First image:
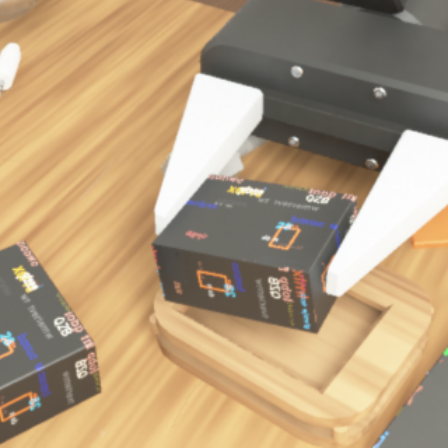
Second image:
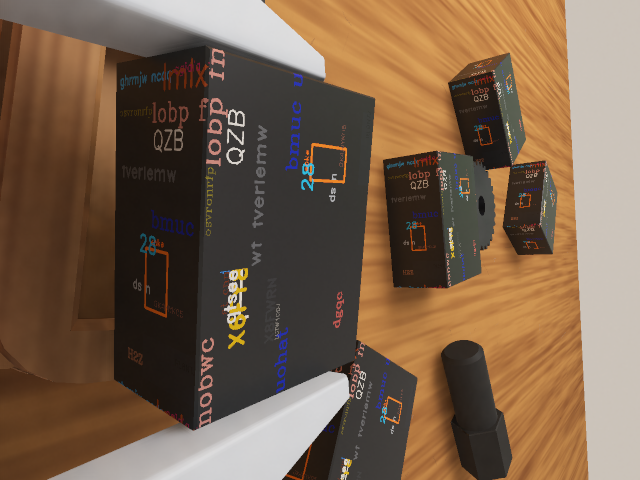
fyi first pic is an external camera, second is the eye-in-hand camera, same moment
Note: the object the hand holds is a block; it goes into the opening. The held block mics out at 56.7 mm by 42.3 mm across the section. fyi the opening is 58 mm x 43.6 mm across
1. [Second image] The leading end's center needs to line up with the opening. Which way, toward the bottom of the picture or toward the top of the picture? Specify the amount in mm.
8.0 mm up
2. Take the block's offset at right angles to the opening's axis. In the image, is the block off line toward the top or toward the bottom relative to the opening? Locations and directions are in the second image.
Toward the bottom
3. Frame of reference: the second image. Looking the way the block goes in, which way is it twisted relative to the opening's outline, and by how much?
Counterclockwise, 11°
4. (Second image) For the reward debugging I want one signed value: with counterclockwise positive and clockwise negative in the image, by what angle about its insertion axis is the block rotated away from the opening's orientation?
11°
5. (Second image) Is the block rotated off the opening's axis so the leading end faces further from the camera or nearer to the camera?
further
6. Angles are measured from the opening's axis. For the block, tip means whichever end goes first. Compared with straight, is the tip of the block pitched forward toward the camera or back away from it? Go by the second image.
The tip is pitched back away from the camera.
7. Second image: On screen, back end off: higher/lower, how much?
Lower, 10°
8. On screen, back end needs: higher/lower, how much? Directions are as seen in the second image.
Higher, 10°
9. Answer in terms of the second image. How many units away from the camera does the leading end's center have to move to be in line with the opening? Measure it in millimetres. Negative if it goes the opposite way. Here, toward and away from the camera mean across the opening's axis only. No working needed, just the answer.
3.1
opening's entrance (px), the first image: [283, 305]
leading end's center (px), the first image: [264, 277]
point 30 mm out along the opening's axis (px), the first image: [285, 243]
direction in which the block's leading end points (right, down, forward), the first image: [0.13, 0.86, 0.49]
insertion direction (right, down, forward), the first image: [-0.01, 0.81, 0.59]
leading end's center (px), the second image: [210, 224]
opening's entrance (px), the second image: [192, 189]
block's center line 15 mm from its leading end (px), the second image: [258, 232]
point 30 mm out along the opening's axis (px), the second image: [292, 172]
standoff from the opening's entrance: 8.0 mm
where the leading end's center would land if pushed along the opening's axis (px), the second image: [187, 226]
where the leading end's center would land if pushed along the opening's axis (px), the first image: [264, 293]
